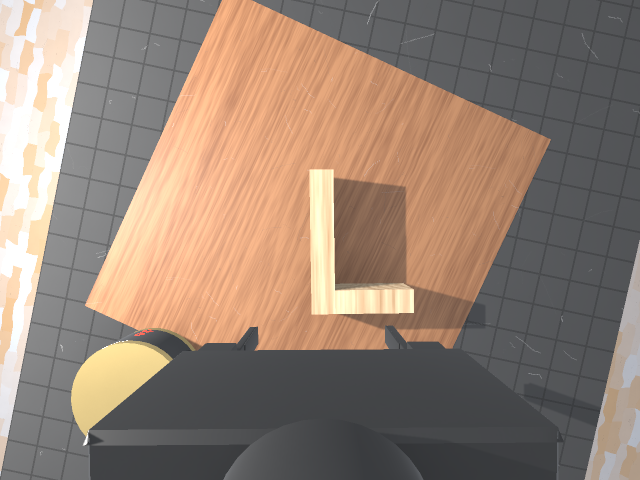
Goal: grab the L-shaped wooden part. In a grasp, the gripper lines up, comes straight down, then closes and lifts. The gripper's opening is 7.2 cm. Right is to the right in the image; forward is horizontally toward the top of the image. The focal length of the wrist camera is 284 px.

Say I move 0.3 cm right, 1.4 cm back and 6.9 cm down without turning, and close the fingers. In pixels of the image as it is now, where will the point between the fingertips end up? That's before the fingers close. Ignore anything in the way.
(325, 322)

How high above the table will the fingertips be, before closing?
1.6 cm

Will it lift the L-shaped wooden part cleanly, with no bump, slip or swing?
No.

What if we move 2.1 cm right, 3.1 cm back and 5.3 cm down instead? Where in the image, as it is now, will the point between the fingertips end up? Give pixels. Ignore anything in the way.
(349, 350)

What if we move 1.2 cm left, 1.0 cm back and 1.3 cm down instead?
(302, 342)
